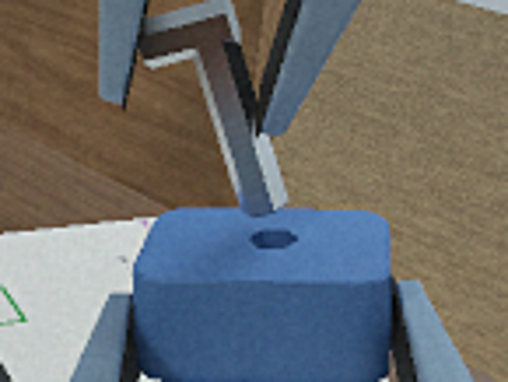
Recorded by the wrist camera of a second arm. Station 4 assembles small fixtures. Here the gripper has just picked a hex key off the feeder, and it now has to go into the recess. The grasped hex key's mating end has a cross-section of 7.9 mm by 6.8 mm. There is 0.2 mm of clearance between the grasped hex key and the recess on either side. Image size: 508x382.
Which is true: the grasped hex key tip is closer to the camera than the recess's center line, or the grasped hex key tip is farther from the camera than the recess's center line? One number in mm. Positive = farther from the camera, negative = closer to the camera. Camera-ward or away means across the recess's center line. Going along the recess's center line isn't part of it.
4
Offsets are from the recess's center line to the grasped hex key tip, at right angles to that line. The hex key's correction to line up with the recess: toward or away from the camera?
Toward
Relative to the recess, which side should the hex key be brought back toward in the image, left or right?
Right
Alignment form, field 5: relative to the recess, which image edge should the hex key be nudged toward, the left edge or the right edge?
Right edge
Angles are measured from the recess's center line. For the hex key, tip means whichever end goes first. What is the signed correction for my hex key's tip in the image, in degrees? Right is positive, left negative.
-15.6°
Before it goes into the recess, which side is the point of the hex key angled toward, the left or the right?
It's angled toward the right.
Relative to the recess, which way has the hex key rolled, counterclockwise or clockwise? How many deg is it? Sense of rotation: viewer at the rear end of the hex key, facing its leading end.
Unclear from this view: probably between 24.0° clockwise and 10.0° counterclockwise. A closer look or another angle would help.
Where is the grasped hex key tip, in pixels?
(265, 208)
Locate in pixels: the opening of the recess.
(273, 238)
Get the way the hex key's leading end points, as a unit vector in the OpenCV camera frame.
[0.29, 0.95, 0.15]
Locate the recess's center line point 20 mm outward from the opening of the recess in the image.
(271, 116)
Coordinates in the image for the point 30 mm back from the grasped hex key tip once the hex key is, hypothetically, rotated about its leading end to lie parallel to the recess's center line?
(262, 25)
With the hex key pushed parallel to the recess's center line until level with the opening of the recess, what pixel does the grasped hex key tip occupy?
(266, 228)
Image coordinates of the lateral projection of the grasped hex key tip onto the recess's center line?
(273, 218)
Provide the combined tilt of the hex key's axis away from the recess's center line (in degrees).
15.8°
